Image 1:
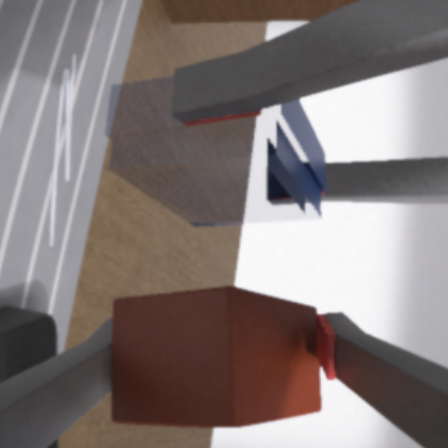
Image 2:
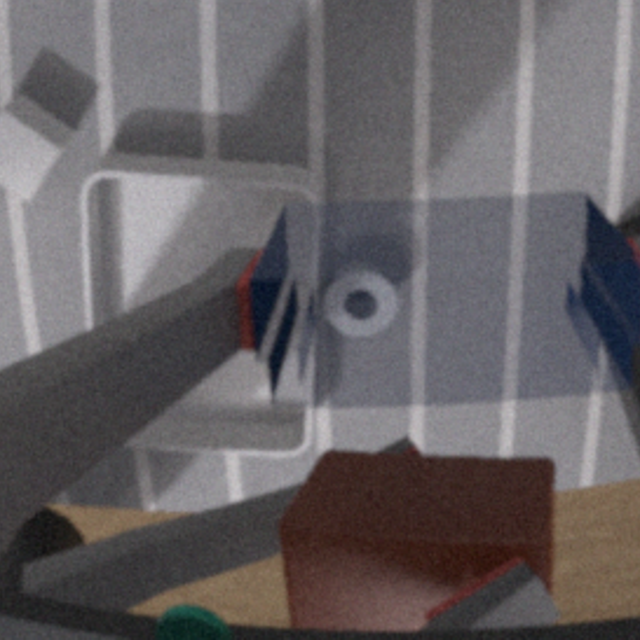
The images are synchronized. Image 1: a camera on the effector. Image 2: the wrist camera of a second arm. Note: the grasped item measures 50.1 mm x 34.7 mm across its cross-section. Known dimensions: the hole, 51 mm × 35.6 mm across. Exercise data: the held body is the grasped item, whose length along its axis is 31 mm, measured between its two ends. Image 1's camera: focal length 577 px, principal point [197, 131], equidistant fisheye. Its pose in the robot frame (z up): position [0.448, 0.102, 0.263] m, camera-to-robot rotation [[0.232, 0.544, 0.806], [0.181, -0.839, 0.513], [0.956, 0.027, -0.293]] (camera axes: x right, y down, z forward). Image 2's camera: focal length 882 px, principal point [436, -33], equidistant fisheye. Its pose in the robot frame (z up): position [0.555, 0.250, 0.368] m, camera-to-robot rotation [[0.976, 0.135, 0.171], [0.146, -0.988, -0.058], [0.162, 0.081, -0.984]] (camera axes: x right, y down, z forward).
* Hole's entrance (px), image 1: [227, 198]
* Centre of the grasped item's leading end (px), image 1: [222, 304]
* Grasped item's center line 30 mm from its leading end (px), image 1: [225, 417]
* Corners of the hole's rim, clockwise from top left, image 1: [130, 173], [264, 162], [307, 217], [201, 223]
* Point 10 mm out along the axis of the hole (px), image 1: [226, 232]
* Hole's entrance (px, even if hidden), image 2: [445, 350]
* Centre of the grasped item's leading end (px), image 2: [424, 491]
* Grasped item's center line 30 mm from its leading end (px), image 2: [429, 607]
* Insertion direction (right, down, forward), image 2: [-0.03, -1.00, 0.00]
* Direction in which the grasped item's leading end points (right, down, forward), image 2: [-0.03, -1.00, 0.08]
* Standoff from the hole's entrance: 31.0 mm
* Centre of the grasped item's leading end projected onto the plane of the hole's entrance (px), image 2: [418, 355]
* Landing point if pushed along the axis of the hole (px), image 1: [227, 192]

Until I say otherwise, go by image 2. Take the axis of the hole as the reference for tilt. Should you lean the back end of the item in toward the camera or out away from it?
away

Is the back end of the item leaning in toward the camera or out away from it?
toward

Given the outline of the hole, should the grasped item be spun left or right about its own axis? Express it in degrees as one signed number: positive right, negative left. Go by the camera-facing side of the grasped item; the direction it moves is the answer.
+11

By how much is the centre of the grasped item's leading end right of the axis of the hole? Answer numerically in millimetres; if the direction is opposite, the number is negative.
-5.1

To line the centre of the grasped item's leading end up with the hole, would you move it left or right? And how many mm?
Right, 5.1 mm

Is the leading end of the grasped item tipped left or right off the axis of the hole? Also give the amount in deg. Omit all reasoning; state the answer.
0°

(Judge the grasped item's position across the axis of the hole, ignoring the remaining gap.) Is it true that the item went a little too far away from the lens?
No

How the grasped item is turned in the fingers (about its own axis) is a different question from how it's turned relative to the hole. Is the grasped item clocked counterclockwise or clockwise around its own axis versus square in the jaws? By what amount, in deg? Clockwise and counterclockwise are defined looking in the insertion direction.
Counterclockwise, 30°
